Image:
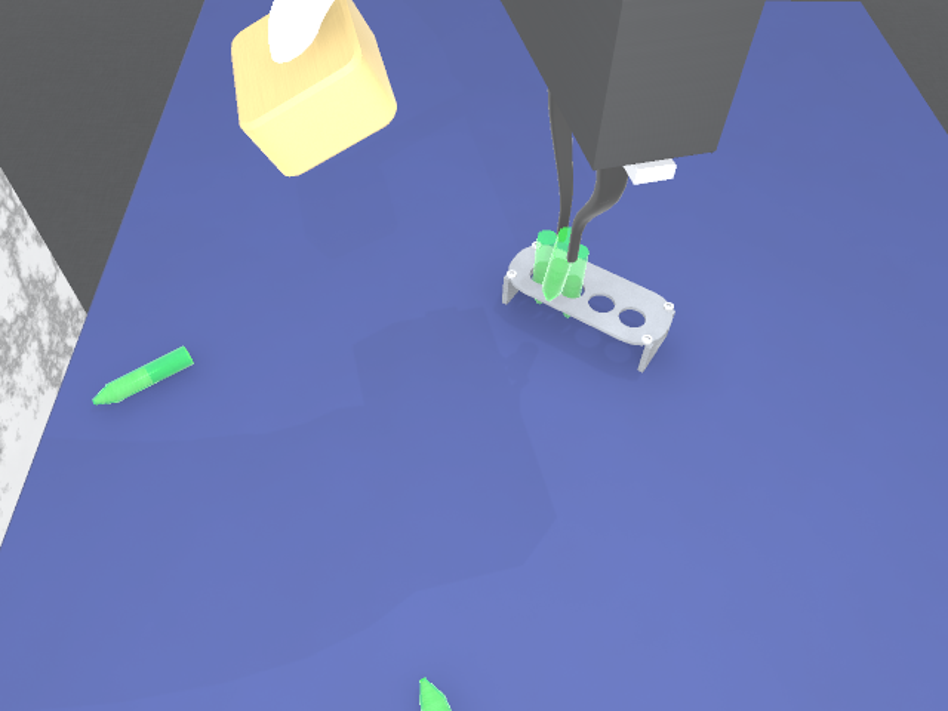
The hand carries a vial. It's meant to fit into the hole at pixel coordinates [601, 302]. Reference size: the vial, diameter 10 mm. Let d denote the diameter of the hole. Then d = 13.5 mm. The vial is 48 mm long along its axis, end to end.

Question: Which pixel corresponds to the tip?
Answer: (548, 299)

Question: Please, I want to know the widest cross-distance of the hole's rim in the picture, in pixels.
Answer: 27 px

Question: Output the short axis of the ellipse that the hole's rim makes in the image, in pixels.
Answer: 20 px

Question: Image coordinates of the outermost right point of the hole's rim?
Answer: (615, 304)

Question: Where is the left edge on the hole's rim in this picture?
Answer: (588, 300)

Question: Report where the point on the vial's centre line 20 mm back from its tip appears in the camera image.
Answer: (556, 274)

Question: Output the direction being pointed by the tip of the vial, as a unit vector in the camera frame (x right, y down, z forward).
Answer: [-0.11, 0.52, 0.85]

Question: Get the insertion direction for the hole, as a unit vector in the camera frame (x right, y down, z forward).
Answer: [-0.02, 0.61, 0.79]

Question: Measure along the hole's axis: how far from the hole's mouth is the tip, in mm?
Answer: 6 mm

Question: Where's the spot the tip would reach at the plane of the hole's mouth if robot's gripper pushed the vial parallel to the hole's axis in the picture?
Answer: (547, 307)

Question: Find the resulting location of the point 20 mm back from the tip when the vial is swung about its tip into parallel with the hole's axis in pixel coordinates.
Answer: (552, 271)

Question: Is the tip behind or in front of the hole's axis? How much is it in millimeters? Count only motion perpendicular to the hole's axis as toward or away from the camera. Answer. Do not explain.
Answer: In front, 10 mm

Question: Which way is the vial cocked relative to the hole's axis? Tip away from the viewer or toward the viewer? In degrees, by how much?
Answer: Away, 5°

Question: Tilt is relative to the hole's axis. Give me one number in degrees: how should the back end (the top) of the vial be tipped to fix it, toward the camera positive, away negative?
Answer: -5°

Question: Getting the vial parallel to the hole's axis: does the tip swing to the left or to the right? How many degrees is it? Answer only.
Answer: Right, 6°

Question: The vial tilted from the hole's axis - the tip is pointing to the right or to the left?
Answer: Left

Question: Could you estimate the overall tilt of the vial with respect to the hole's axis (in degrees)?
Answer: 8°
